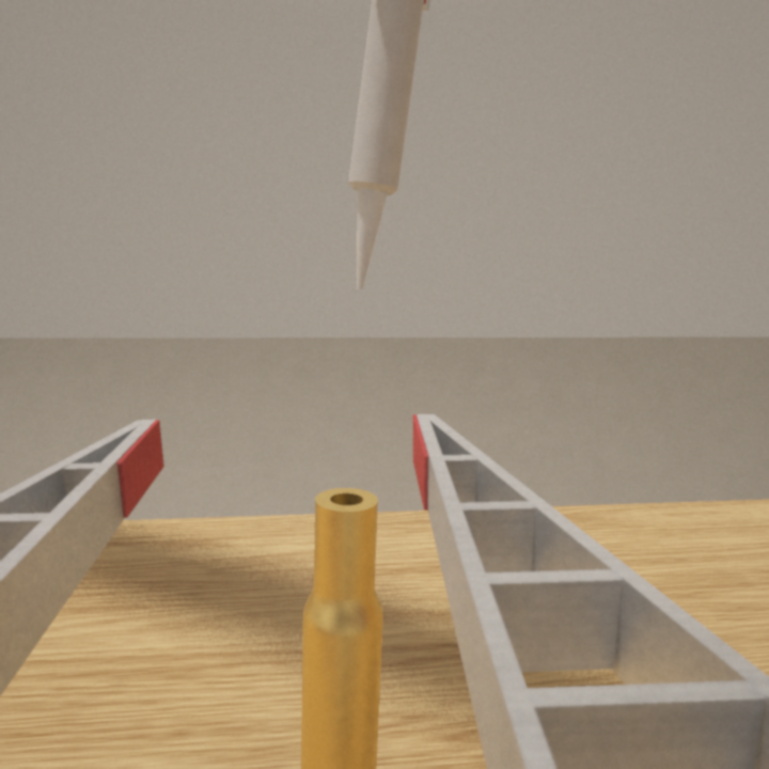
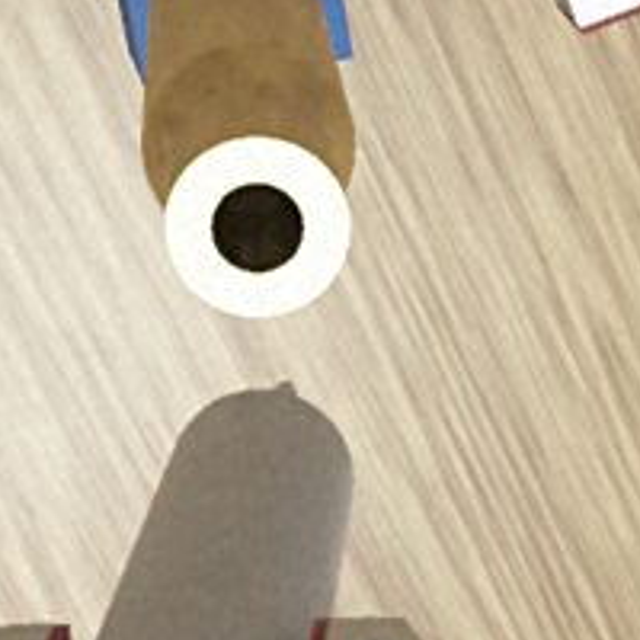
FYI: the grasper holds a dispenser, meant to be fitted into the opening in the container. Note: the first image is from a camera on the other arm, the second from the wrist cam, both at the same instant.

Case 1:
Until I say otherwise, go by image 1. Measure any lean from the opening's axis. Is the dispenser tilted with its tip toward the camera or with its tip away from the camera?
It's tilted 4° with its tip toward the camera.
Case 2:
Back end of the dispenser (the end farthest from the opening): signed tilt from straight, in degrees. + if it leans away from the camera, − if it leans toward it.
4°
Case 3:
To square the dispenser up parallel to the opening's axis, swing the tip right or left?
Right
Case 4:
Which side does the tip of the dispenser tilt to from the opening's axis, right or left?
Left
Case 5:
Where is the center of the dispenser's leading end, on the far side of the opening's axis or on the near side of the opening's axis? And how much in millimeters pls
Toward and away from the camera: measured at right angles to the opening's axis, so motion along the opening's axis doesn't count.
1 mm to the near side
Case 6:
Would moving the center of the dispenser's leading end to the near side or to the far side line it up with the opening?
Far side
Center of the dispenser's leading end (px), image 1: (359, 289)
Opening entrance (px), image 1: (346, 499)
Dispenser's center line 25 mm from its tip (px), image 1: (376, 159)
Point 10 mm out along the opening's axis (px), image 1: (348, 454)
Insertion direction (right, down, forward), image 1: [-0.04, 0.98, 0.21]
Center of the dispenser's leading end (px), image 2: (286, 390)
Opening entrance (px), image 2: (257, 228)
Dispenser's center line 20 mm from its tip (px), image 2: (261, 478)
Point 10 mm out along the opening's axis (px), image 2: (261, 263)
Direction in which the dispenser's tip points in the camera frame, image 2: [-0.04, -0.26, 0.96]
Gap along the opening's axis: 45 mm
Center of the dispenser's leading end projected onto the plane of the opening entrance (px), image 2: (264, 207)
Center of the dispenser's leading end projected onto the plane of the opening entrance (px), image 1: (352, 501)
